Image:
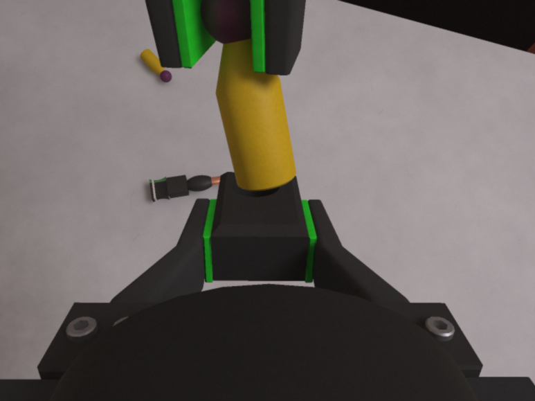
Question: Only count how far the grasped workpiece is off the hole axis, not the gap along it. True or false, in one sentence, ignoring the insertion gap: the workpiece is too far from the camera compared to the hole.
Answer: False, it is not too far from the camera.
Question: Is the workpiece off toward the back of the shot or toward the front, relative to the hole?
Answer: Toward the front
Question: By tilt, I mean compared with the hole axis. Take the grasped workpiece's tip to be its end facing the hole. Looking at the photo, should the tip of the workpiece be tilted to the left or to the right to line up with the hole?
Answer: To the left.
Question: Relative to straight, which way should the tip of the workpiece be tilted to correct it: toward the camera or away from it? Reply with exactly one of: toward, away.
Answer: away
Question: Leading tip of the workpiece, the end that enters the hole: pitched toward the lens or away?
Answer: Toward the lens
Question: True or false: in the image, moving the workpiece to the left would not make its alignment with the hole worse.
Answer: True
